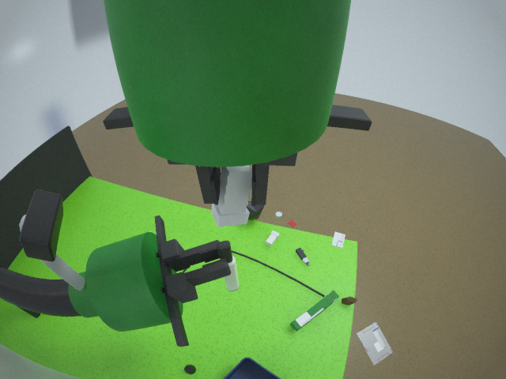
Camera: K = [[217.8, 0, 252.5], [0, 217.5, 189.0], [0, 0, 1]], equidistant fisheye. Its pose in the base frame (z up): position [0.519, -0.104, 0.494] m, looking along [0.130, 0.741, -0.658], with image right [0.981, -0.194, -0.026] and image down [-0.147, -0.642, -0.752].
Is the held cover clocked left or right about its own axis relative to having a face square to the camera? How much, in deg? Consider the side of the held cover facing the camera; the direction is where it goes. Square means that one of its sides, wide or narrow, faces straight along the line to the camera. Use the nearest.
Right, 25 degrees
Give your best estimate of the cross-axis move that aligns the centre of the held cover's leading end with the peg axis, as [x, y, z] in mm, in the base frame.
[-7.1, -2.9, -0.2]
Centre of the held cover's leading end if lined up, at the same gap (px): (218, 222)
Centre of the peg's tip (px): (223, 243)
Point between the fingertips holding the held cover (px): (235, 192)
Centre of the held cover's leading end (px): (228, 217)
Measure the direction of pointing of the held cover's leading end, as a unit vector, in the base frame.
[-0.26, -0.15, -0.95]
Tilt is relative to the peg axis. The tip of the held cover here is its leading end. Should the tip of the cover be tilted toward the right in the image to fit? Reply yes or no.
yes
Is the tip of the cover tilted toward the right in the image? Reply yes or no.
no
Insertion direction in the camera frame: [-0.01, 0.67, 0.74]
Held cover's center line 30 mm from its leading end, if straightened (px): (225, 187)
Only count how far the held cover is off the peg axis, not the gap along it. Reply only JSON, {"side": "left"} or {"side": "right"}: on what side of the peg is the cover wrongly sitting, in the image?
{"side": "right"}
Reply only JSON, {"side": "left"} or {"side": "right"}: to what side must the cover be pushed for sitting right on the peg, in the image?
{"side": "left"}
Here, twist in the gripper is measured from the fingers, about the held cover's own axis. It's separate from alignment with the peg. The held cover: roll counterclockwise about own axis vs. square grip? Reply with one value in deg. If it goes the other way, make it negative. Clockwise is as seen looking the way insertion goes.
25
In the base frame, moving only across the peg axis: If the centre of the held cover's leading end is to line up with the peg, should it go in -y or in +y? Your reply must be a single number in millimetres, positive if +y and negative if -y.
-3
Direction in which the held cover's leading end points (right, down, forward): [-0.21, 0.85, 0.48]
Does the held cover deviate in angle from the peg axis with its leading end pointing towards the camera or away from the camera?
Towards
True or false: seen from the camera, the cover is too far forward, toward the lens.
False
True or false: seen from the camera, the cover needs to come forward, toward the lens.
True
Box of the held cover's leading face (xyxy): [210, 209, 247, 227]
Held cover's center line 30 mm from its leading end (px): (236, 178)
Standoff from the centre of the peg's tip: 30 mm
